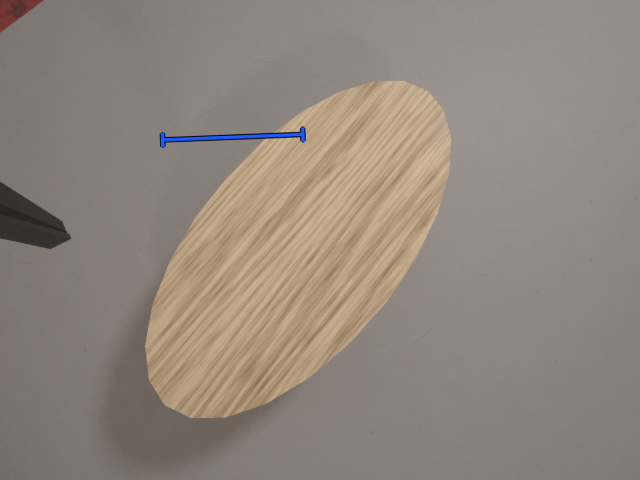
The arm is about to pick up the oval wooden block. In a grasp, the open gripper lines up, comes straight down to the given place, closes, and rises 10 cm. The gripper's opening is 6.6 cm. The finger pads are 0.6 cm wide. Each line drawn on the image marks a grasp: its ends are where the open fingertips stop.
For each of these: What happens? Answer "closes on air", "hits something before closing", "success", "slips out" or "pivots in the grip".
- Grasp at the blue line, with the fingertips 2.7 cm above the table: hits something before closing
